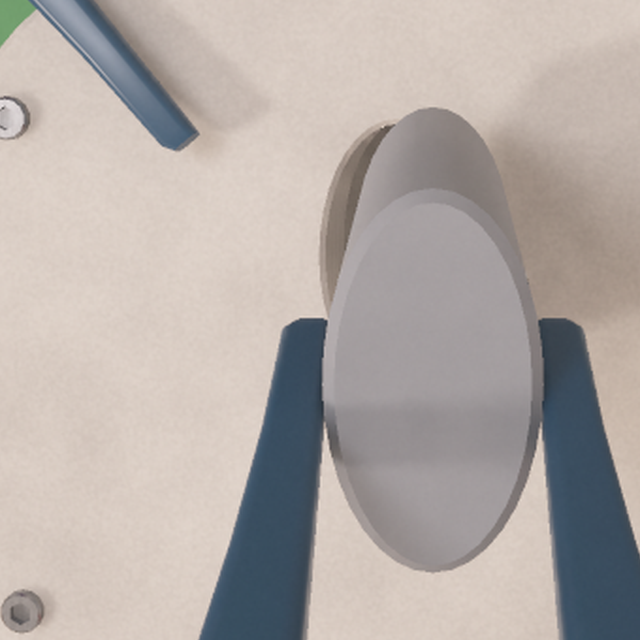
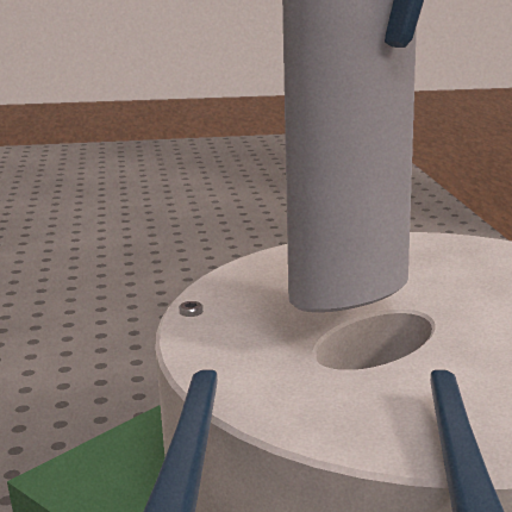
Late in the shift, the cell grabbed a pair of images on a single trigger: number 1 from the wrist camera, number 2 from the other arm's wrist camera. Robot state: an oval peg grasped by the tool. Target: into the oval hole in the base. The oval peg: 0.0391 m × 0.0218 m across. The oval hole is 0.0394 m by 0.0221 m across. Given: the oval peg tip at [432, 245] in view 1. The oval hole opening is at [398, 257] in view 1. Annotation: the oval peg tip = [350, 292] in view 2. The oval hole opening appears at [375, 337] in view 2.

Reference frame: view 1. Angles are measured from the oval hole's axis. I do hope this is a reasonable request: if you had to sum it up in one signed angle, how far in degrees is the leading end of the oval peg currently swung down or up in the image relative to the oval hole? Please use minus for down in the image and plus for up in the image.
+4°
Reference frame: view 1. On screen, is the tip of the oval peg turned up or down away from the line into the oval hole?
up
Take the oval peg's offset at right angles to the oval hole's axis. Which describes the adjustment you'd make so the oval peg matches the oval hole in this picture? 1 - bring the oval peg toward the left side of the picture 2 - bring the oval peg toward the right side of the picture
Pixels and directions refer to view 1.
1
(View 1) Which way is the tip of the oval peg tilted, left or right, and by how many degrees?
Left, 4 degrees
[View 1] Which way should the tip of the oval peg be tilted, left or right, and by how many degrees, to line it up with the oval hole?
Right, 4 degrees
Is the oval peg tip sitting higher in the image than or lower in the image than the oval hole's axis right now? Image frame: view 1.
Higher
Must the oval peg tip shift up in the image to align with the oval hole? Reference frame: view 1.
No
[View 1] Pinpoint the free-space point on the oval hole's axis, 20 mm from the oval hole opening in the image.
[385, 276]
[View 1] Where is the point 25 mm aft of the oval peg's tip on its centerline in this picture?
[432, 282]
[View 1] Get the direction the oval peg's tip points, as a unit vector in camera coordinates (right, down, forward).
[0.00, -0.20, 0.98]
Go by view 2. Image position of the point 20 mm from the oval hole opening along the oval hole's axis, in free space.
[379, 263]
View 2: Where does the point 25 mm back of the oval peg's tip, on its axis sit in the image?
[351, 192]
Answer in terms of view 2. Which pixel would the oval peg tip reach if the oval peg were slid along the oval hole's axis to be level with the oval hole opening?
[349, 335]
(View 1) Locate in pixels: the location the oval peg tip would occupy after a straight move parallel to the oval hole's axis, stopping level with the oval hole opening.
[438, 235]
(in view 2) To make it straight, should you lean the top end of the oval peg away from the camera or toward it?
toward
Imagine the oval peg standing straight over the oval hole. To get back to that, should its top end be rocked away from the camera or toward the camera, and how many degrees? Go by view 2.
Toward the camera, 5 degrees.
